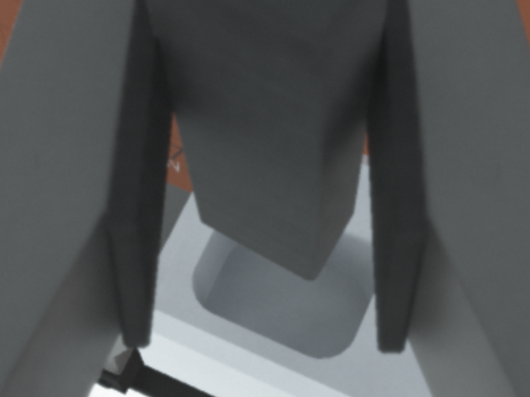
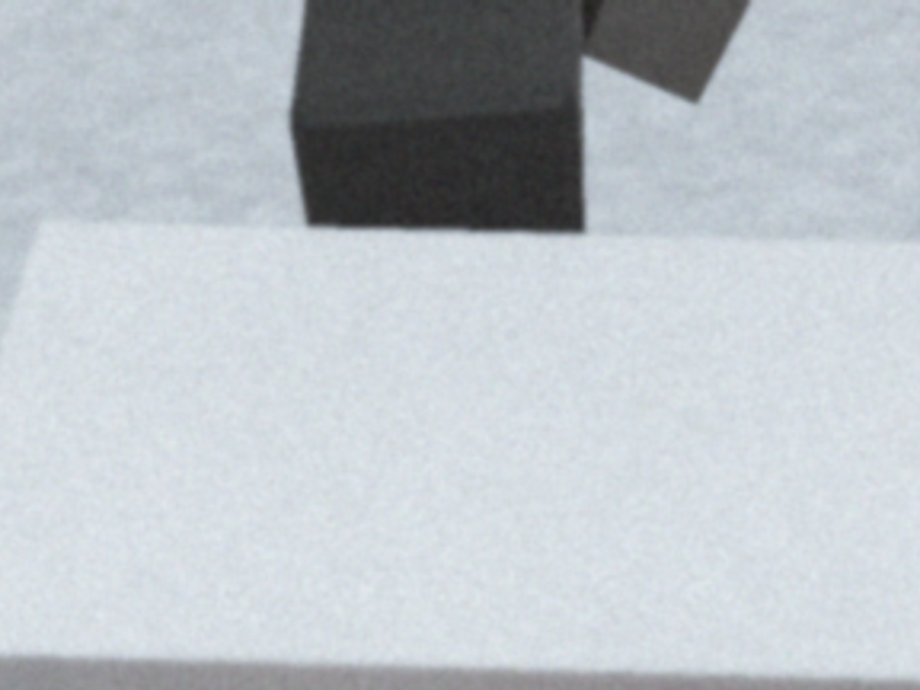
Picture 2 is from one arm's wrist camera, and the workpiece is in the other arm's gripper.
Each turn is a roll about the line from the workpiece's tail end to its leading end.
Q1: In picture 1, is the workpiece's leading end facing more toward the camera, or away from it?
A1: Away
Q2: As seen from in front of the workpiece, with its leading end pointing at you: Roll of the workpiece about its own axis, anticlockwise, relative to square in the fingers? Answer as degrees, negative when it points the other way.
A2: 29
